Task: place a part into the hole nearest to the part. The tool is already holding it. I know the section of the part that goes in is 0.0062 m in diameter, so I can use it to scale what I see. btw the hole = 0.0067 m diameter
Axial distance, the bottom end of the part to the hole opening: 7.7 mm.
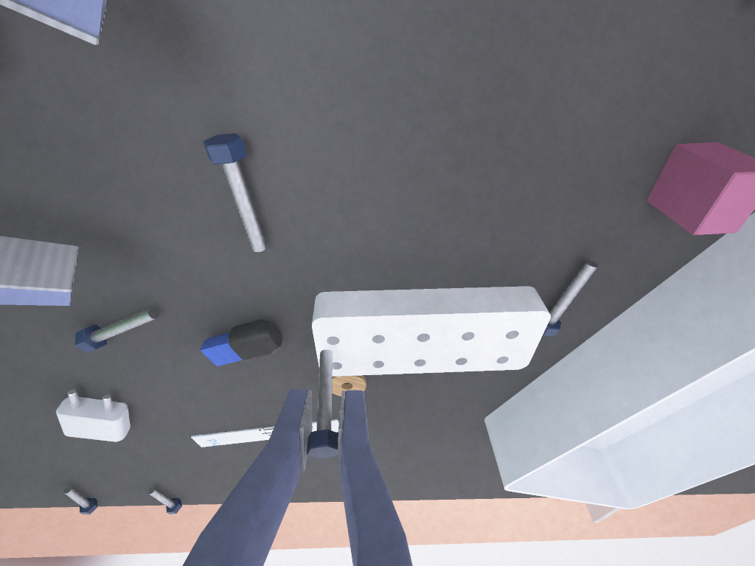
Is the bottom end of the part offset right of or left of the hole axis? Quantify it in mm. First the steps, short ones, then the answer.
Leading end at (326, 353), hole at (333, 340)
Gap along the axis ≈ 7.7 mm
Pushed straight in, it lands at (327, 341)
Its miss has a component of 5.7 px left
Scale that way ≈ 1.96 px/mm
Offset = 5.7 / 1.96 = 2.9 mm
So: left, 2.9 mm
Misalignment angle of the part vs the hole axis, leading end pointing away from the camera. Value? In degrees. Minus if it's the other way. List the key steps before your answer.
Leading end at (326, 353)
30 mm back along its center line: (324, 411)
If it were straight, that would be at (321, 409)
The difference has a component of 2.4 px away from the camera
At about 1.21 px/mm, that's 2.4 / 1.21 = 2.0 mm
Its tail end leans asin(2.0 / 30) = 4° that way, so its leading end points towards the camera
So: -4
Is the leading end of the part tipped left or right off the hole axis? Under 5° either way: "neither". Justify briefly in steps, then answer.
Leading end at (326, 353)
30 mm back along its center line: (324, 411)
If it were straight, that would be at (321, 409)
The difference has a component of 3.1 px right
At about 2.33 px/mm, that's 3.1 / 2.33 = 1.3 mm
Its tail end leans asin(1.3 / 30) = 2° that way, so its leading end points left
So: neither
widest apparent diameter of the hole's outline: 13 px
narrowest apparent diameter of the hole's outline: 9 px
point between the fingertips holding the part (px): (326, 409)
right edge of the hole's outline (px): (339, 341)
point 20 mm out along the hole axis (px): (330, 373)
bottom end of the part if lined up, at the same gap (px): (332, 352)
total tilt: 5°
